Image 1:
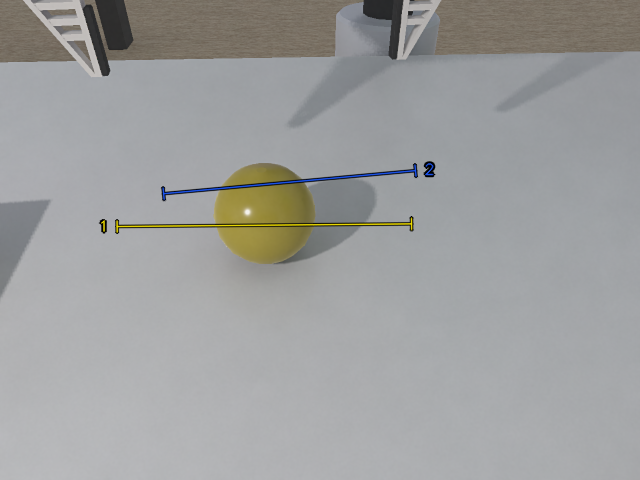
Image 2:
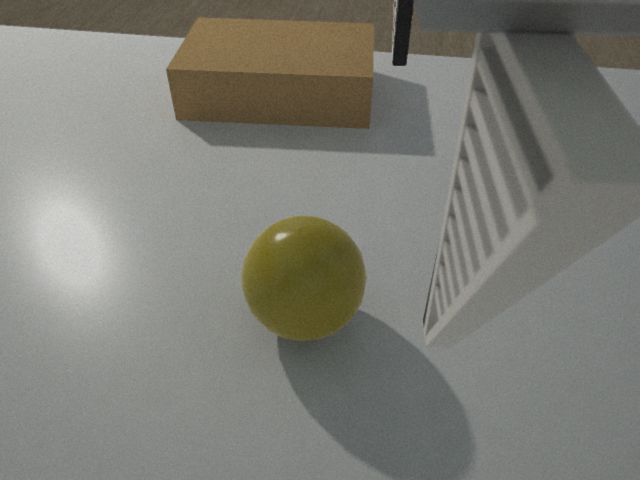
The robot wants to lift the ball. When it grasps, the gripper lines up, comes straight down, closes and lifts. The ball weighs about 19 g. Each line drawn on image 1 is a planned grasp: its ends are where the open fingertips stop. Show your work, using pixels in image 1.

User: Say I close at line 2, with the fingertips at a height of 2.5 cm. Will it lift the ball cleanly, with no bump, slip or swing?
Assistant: Open fingertips: (163, 193) and (415, 170)
Way in: clear.
The fingers overlap it by 1.1 cm from their tips.
They only catch its edge, so the first finger pushes it aside.
Answer: No
